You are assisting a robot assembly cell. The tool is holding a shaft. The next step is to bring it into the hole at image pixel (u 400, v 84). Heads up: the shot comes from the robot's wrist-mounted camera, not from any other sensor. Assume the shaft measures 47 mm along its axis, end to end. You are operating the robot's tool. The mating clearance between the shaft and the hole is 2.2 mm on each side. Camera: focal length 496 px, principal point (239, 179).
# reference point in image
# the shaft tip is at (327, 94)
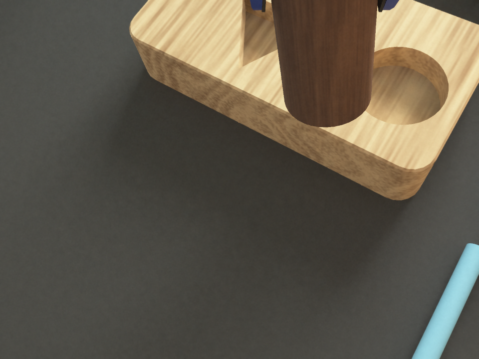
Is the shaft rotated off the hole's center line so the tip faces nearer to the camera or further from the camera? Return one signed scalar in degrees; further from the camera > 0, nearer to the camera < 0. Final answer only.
-11
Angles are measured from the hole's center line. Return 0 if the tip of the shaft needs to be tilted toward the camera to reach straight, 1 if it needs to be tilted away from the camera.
1
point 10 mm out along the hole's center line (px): (406, 64)
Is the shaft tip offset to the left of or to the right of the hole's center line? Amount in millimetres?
20 mm left
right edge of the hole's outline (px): (448, 92)
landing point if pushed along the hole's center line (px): (324, 117)
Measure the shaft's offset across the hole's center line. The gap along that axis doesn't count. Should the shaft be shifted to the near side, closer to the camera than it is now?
No
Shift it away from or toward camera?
Away
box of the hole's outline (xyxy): [352, 46, 448, 124]
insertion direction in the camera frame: [0.11, 0.40, 0.91]
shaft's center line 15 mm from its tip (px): (325, 53)
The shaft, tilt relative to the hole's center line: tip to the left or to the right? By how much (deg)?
6° right
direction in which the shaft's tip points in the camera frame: [0.17, 0.57, 0.80]
